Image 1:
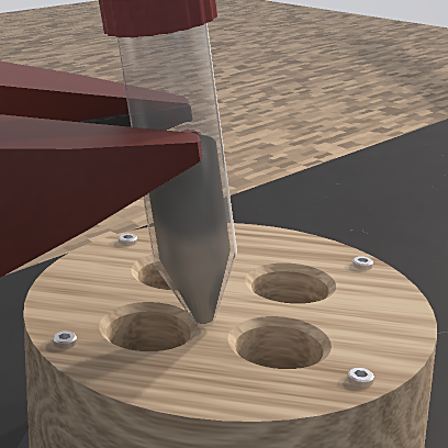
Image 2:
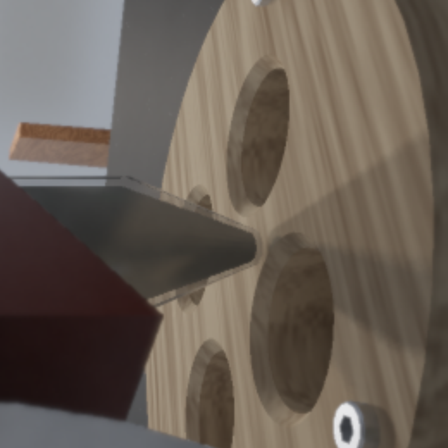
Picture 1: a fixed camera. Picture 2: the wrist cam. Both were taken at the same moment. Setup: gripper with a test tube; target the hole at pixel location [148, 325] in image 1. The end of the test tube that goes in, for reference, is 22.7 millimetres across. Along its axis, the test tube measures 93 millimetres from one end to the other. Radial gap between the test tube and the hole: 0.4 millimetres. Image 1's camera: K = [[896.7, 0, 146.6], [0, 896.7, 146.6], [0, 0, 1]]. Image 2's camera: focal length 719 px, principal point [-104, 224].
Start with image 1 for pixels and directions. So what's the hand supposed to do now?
Tilt the test tube's back end 9 degrees to the right, pivoting on its tip. Shift the test tube 15.5 mm to the left. Then guide it straight in.

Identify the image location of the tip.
[205, 321]

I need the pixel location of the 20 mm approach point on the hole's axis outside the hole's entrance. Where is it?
[149, 259]

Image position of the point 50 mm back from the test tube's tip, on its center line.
[179, 152]

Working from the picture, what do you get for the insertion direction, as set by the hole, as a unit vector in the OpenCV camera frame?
[0.00, 0.95, 0.31]

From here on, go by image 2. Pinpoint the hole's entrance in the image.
[286, 327]

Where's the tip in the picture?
[253, 247]

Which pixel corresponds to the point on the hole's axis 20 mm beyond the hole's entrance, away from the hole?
[142, 312]

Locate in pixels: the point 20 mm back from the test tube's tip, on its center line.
[127, 247]

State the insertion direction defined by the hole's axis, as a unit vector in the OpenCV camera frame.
[0.99, 0.10, -0.12]

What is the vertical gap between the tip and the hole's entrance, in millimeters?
1.6 mm

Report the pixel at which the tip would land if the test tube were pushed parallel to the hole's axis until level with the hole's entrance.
[264, 248]

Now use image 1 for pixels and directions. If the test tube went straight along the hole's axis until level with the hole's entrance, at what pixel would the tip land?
[204, 327]
